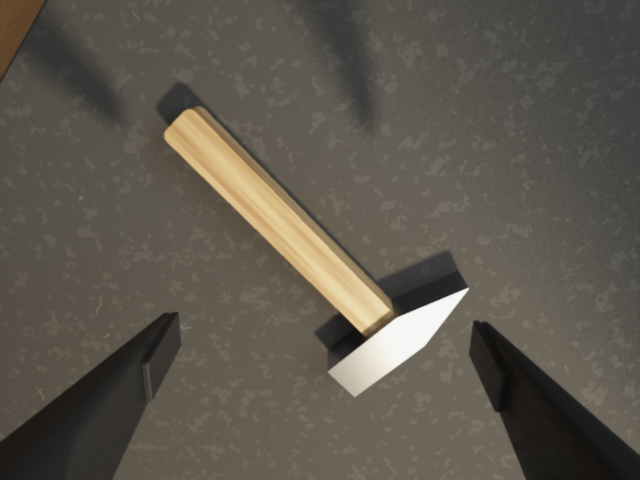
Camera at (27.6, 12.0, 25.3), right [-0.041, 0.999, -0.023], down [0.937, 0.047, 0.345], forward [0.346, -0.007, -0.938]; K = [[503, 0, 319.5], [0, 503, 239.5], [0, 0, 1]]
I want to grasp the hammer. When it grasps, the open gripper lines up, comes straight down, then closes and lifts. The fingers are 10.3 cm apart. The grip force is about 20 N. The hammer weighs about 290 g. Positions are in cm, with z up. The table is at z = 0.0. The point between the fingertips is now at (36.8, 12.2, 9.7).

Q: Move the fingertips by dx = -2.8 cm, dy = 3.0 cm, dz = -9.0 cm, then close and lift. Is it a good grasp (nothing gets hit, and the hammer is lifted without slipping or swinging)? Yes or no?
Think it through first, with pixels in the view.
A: Open fingertips: (287, 191) and (492, 197)
Their height above the table: 0.8 cm
Way in: a finger hits the hammer at (285, 203).
Answer: No
